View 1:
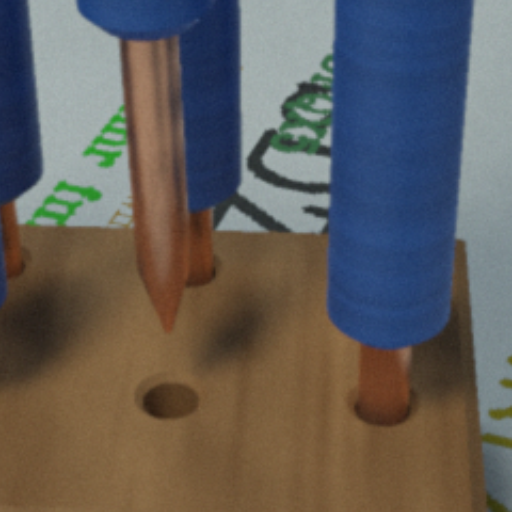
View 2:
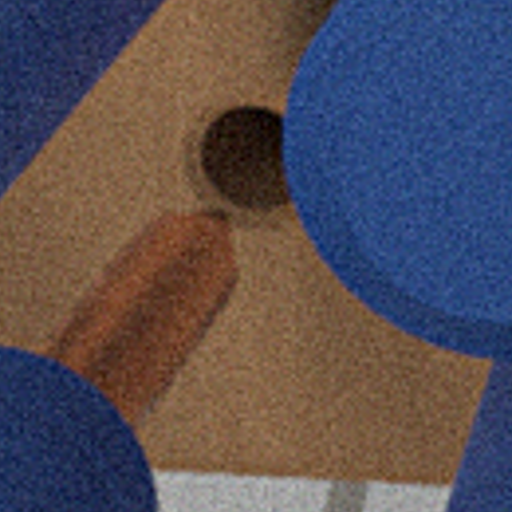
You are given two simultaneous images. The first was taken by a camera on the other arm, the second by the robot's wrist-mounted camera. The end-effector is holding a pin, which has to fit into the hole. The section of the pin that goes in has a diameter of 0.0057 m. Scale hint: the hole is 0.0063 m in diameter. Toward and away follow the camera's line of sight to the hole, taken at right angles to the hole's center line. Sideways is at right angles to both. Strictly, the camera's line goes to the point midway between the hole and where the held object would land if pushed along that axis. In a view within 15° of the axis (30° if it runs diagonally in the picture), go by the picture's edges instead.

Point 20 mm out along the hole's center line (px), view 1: [164, 248]
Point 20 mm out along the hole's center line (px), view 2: [175, 287]
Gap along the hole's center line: 0.9 cm
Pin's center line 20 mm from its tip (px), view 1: [157, 171]

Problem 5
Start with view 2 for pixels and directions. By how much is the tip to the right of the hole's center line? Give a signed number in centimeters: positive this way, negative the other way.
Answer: 0.0
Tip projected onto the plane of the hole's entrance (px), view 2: [253, 163]

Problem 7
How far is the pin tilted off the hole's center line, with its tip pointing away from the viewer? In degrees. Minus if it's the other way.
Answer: 1
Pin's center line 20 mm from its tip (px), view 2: [124, 342]
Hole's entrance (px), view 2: [252, 163]

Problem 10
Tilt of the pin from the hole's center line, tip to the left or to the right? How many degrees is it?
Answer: 2° right

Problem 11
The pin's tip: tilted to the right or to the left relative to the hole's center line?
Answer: Right
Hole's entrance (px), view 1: [170, 395]
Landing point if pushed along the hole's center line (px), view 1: [171, 395]
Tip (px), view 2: [220, 217]
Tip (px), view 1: [168, 330]

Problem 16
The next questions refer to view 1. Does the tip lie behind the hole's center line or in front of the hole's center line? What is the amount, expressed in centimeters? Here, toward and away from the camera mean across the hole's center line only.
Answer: 0.0 cm
